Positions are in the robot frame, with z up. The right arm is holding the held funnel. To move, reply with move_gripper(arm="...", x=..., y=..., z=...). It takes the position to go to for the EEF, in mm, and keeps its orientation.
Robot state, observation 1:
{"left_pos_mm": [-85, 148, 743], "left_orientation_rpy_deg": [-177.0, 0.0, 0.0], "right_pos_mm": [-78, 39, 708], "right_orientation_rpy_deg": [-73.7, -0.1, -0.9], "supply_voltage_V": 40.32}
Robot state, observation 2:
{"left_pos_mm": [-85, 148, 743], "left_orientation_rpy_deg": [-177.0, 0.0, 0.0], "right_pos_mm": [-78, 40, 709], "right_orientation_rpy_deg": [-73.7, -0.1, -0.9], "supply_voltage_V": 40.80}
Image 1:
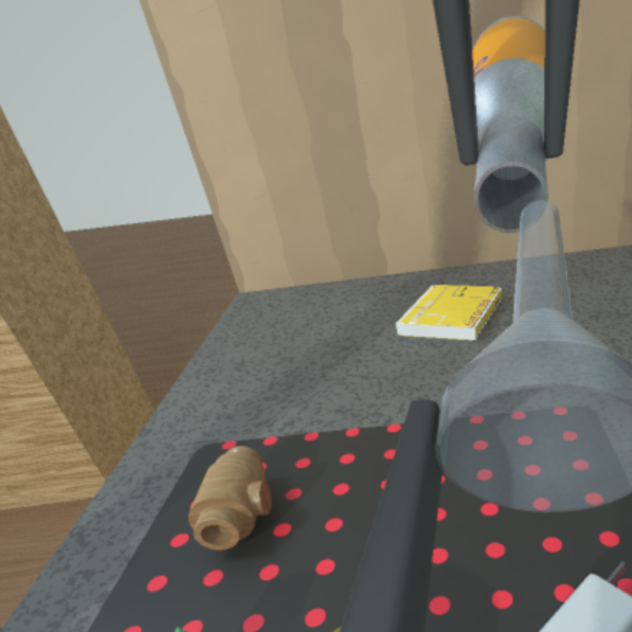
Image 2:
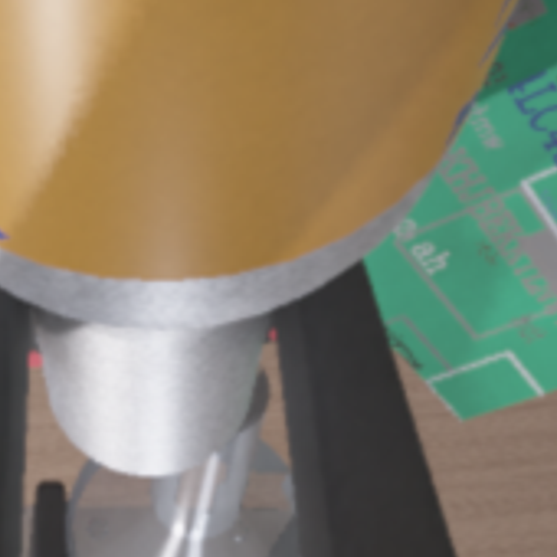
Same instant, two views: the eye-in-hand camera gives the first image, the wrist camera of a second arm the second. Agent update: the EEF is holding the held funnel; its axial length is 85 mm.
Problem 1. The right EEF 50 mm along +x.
move_gripper(arm="right", x=-28, y=40, z=709)
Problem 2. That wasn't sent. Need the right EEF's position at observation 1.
[-78, 39, 708]
